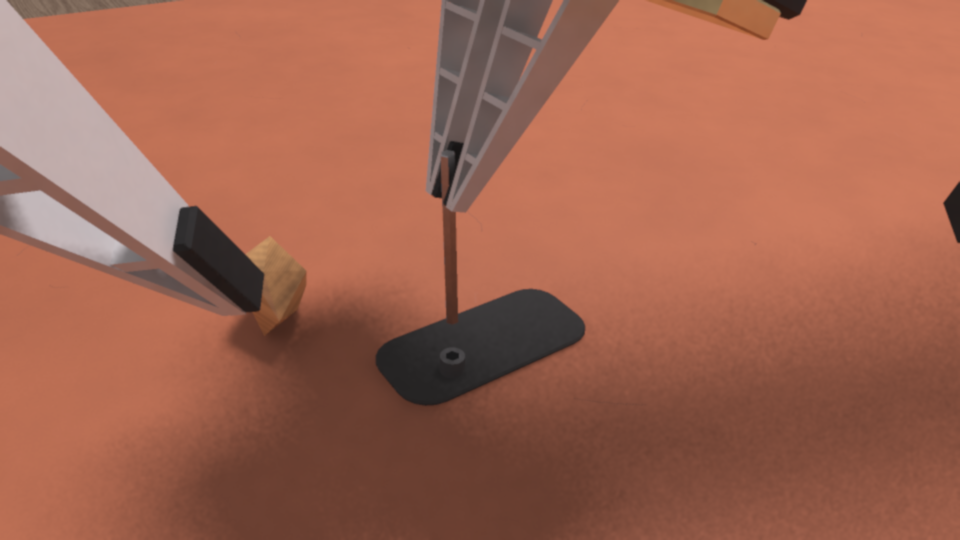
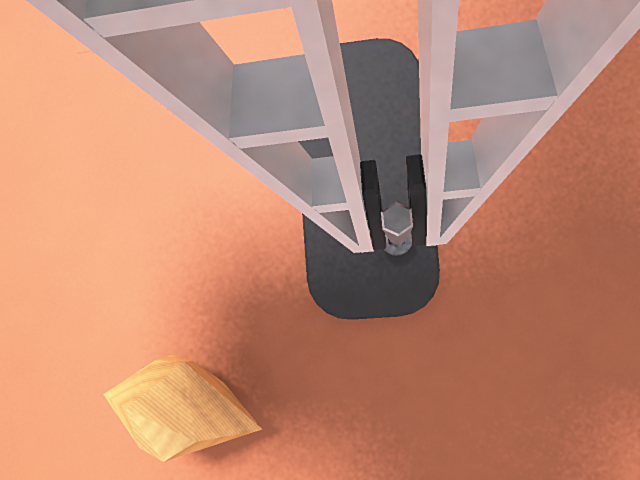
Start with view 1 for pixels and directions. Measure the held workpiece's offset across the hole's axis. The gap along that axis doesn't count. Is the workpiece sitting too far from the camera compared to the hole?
No

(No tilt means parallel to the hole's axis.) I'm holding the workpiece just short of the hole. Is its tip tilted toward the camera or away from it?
Away from the camera.

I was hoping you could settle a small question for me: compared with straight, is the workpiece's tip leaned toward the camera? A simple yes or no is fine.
No

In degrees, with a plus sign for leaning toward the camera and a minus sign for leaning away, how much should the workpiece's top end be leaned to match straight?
-2°

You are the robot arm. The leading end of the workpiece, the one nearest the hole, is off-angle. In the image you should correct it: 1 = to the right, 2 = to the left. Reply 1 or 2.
2

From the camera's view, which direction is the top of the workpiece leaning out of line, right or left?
Left
